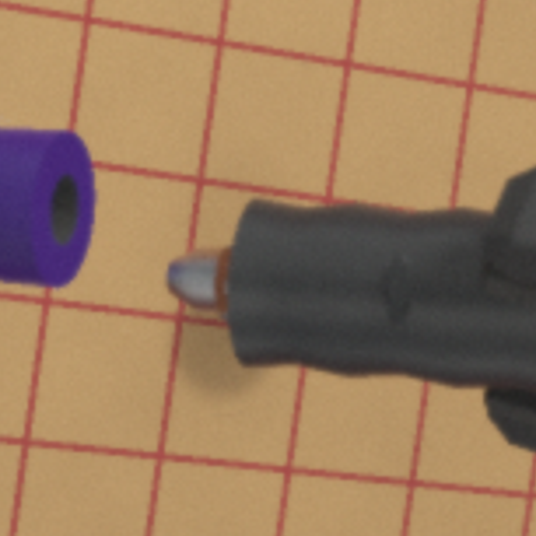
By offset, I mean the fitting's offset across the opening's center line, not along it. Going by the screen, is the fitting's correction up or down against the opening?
The correction is up on the screen.
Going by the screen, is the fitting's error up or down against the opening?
The error is down on the screen.
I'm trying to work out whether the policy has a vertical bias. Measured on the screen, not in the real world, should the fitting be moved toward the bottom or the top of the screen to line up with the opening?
Top
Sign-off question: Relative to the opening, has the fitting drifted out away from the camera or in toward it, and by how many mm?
Out away from the camera, 1.1 mm
